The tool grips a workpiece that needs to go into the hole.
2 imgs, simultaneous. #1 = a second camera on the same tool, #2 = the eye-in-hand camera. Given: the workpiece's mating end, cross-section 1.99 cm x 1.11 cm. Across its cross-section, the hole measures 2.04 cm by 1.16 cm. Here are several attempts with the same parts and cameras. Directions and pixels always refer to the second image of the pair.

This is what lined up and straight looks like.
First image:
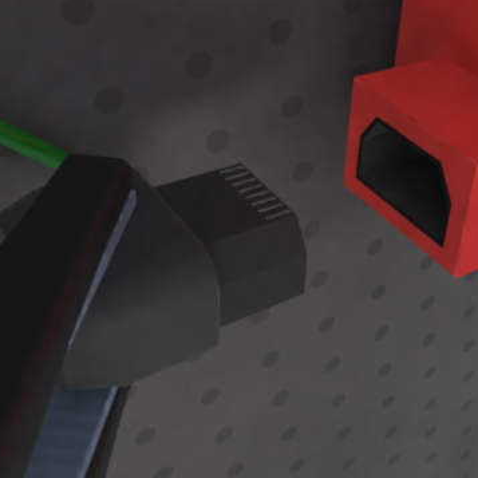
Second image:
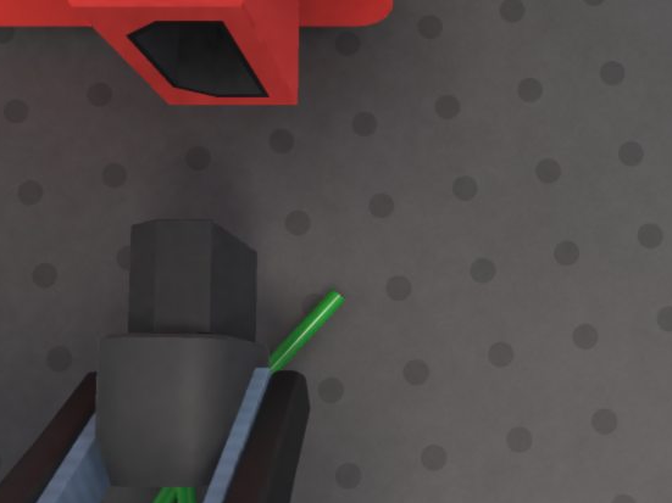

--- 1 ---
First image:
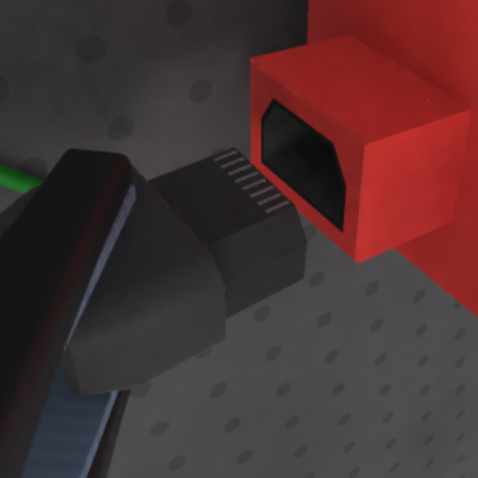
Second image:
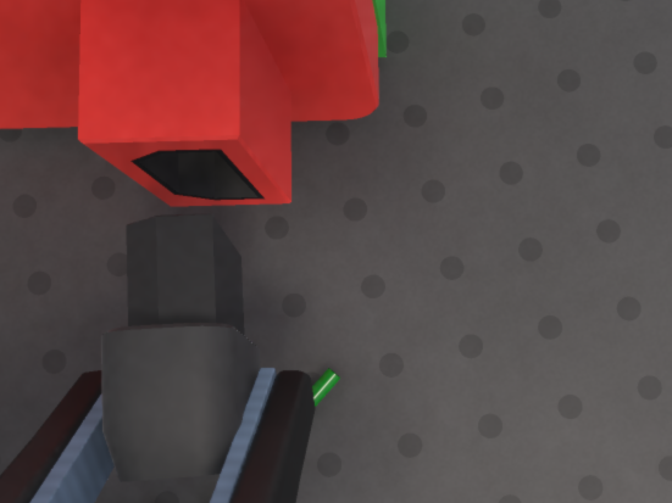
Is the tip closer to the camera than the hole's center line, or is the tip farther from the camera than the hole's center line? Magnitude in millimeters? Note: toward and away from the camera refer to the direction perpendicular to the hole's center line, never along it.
6.3 mm closer
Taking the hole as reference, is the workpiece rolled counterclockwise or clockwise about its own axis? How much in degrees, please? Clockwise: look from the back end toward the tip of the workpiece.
7° clockwise
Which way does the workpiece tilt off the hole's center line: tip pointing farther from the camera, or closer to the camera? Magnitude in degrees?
3° farther
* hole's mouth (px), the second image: [199, 177]
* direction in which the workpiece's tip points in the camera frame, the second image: [-0.08, -0.99, 0.13]
